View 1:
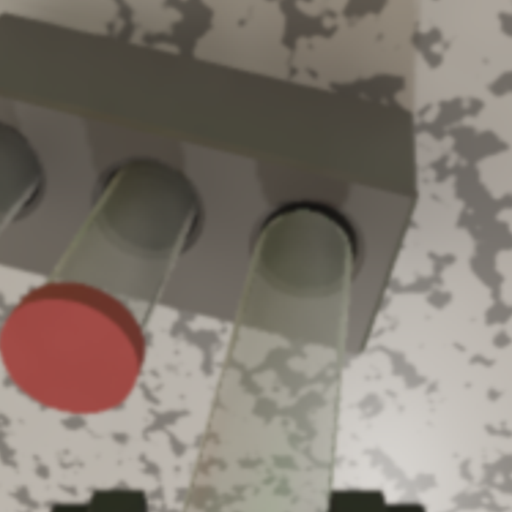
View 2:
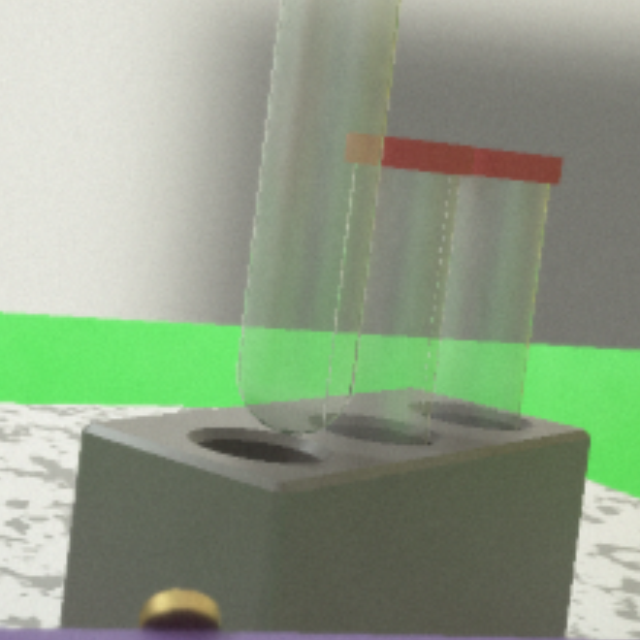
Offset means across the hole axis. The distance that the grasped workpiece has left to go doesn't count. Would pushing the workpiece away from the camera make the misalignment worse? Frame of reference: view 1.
No

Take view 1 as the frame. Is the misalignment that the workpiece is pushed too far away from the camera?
No
